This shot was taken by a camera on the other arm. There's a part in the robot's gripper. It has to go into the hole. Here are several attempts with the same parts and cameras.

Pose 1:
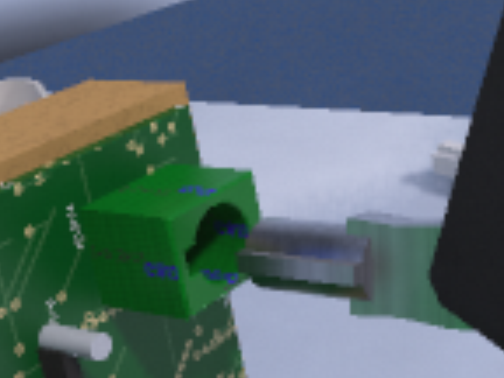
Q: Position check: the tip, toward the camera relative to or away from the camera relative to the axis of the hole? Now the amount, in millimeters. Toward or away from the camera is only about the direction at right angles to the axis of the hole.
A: 2 mm toward
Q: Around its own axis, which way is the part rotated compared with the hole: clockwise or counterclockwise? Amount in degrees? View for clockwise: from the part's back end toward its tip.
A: 12 degrees clockwise
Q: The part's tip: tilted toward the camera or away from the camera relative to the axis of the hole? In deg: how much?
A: 0 degrees

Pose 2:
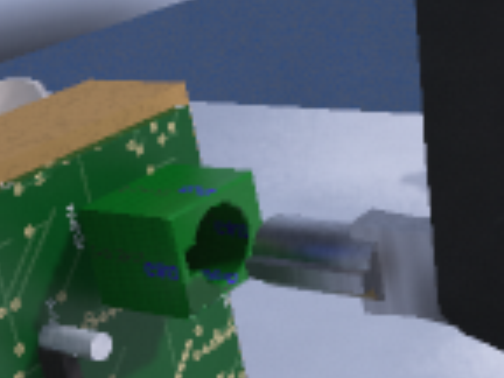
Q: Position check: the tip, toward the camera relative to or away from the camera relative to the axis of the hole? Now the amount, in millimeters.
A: 0 mm
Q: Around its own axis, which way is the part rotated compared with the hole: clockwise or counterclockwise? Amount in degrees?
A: 0 degrees
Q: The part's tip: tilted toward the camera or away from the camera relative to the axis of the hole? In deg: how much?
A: 0 degrees

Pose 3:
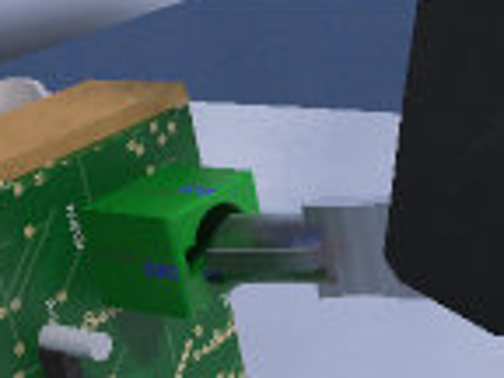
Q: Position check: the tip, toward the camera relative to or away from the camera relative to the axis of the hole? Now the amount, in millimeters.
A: 0 mm
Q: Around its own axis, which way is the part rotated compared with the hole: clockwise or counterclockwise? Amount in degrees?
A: 7 degrees clockwise
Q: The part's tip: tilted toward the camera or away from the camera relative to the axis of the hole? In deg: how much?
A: 3 degrees away

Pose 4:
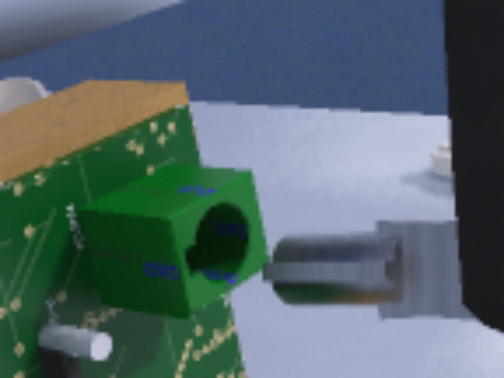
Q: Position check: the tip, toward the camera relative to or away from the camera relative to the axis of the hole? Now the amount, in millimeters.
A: 1 mm away
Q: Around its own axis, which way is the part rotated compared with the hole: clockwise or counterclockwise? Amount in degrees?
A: 21 degrees clockwise
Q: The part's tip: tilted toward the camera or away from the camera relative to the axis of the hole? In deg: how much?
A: 2 degrees toward

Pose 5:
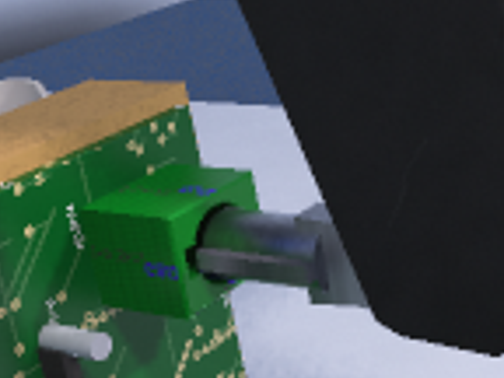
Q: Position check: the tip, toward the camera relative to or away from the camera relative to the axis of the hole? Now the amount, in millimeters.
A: 0 mm
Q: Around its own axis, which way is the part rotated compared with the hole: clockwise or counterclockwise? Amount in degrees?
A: 0 degrees
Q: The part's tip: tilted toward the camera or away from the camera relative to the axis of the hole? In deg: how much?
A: 0 degrees

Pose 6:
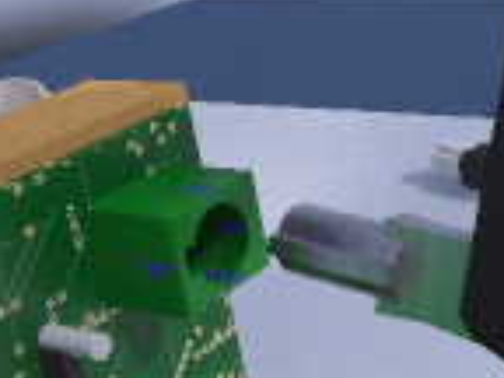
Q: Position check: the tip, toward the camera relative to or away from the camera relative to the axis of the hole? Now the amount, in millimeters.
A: 1 mm away
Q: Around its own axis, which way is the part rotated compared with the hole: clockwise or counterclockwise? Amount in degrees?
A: 15 degrees clockwise
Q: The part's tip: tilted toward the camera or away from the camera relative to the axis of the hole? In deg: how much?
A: 2 degrees toward

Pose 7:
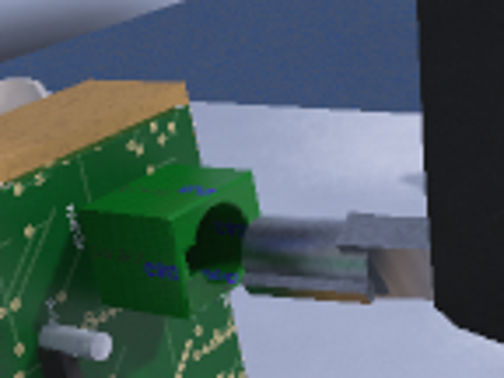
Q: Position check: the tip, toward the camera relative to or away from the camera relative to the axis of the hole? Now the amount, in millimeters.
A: 0 mm
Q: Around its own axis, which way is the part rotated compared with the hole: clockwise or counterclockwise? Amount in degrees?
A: 30 degrees counterclockwise
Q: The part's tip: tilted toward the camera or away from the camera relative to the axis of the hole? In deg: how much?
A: 6 degrees toward
